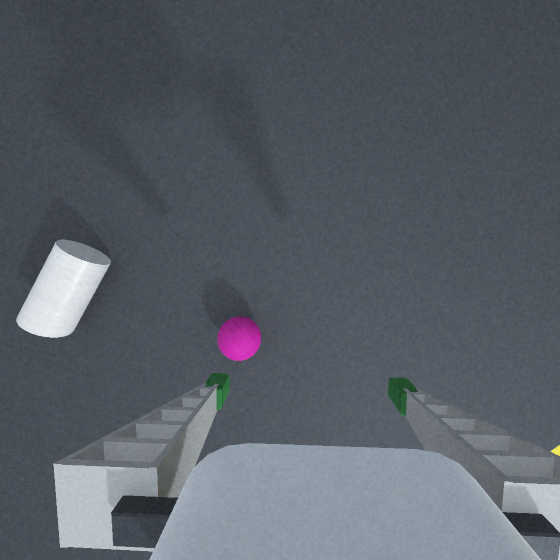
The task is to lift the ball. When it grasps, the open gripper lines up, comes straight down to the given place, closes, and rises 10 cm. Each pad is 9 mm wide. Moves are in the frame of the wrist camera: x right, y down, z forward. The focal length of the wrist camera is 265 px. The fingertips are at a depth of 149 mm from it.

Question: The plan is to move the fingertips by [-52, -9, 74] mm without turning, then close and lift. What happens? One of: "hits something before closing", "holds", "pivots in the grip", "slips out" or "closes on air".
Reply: holds

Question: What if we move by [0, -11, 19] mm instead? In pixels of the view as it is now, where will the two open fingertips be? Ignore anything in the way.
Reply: [235, 355] and [375, 358]

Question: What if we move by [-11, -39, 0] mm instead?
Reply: [210, 314] and [368, 317]

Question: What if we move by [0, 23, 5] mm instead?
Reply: [231, 418] and [384, 423]

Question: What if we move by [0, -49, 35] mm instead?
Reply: [239, 293] and [367, 294]

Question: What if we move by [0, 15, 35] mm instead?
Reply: [239, 384] and [367, 387]

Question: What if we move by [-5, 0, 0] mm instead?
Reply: [221, 382] and [379, 386]

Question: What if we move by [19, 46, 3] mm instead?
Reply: [263, 459] and [419, 465]

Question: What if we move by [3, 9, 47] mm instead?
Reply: [245, 370] and [366, 372]
